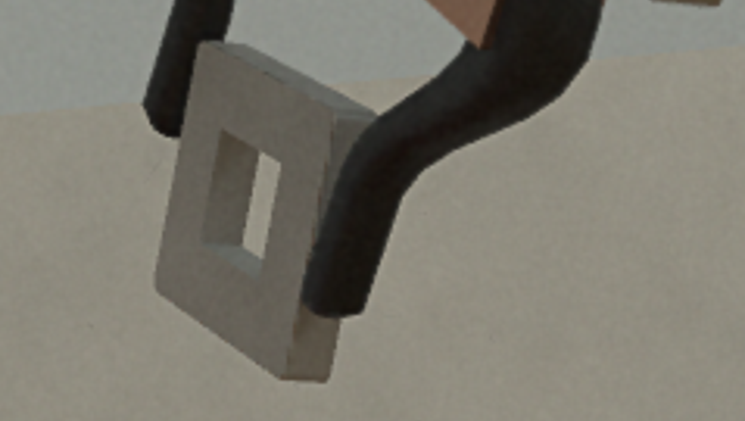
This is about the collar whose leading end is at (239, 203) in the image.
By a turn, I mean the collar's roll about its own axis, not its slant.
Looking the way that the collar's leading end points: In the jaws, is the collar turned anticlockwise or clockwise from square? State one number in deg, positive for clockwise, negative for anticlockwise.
13
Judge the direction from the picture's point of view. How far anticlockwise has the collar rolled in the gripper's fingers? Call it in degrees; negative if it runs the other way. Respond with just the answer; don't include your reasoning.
13
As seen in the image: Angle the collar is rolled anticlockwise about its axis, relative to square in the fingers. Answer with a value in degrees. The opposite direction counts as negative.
13
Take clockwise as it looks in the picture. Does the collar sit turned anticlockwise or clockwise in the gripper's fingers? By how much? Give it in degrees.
anticlockwise, 13°
